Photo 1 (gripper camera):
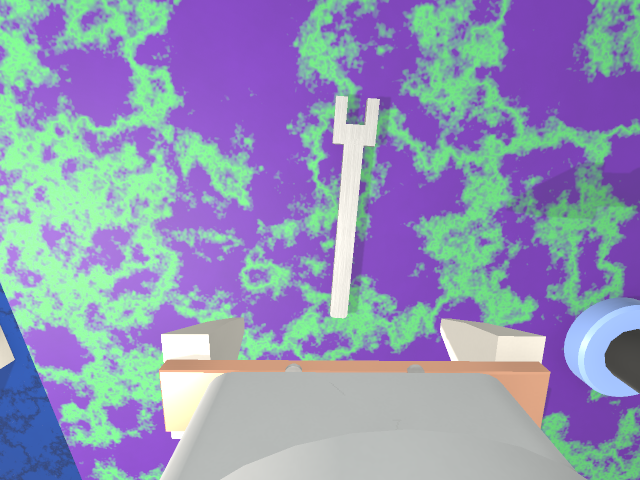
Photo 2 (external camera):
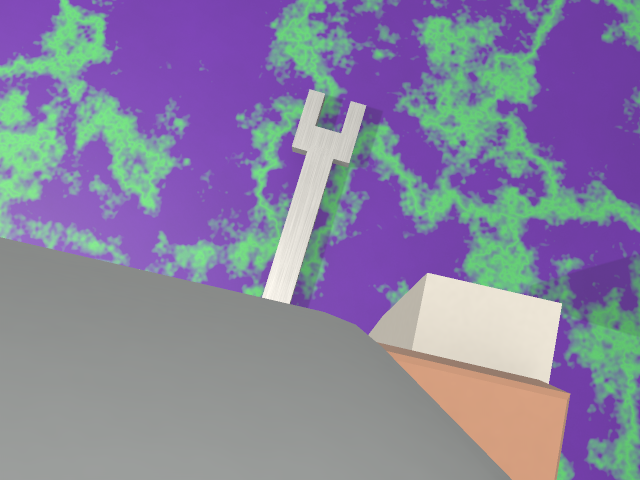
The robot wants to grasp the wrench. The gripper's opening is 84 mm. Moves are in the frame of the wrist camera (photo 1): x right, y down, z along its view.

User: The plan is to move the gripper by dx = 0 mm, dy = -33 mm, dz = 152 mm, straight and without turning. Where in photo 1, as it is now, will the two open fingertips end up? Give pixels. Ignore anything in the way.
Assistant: (283, 243) and (377, 243)

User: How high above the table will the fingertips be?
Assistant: -7 mm

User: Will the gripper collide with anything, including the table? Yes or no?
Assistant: Yes

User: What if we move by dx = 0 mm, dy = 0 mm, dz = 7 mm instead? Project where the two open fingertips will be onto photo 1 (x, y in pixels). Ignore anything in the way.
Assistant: (247, 319) and (435, 321)

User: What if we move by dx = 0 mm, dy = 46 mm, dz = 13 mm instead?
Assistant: (250, 415) and (430, 416)
